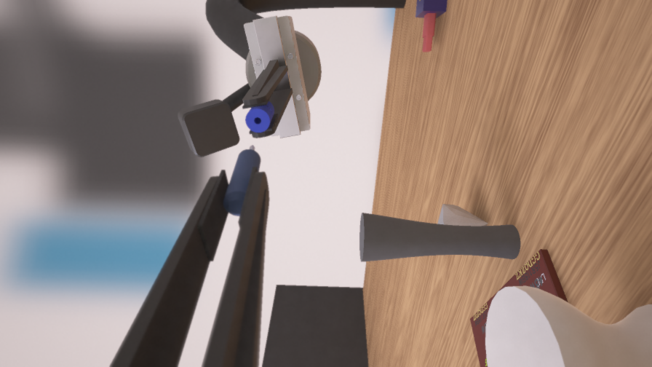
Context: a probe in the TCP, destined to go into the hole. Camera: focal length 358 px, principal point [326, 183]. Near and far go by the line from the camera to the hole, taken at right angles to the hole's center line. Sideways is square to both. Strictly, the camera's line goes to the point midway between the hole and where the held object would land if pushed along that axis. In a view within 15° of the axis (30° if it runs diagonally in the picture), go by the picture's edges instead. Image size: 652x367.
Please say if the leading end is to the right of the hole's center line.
yes
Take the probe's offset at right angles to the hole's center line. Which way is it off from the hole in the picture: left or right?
Right
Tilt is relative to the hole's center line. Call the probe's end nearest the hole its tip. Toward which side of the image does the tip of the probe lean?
Left
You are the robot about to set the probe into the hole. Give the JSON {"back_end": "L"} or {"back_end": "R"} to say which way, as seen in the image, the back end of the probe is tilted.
{"back_end": "R"}
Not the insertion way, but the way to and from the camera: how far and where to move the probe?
3.8 mm closer to the camera
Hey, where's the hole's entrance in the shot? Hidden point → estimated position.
[257, 120]
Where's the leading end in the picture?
[252, 145]
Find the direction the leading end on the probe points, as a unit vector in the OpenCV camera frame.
[-0.09, -0.45, 0.89]
